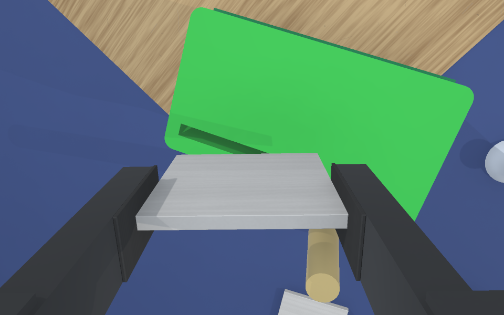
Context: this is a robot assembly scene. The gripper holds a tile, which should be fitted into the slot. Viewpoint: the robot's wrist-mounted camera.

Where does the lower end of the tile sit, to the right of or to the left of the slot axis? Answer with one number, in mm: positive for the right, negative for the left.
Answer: 6.5
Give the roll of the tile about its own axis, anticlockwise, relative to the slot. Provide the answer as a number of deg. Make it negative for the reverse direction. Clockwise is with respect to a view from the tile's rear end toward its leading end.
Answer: 17
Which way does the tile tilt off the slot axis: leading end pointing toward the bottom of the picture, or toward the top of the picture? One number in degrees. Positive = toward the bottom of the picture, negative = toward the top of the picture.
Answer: -3
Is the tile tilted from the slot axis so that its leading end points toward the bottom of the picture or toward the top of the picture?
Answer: Up
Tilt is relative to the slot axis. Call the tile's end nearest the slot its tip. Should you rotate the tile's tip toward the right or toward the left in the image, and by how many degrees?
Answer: Toward the right, 10°
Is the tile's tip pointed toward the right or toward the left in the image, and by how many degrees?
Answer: Toward the left, 10°
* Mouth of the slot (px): x=239, y=149
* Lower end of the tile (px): x=246, y=158
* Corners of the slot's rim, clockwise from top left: x=180, y=123, x=303, y=164, x=299, y=176, x=178, y=134
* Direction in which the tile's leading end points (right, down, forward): [0.01, -0.32, 0.95]
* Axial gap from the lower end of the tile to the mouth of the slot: 14.2 mm
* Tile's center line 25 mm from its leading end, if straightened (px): x=231, y=178
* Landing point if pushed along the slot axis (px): x=253, y=149
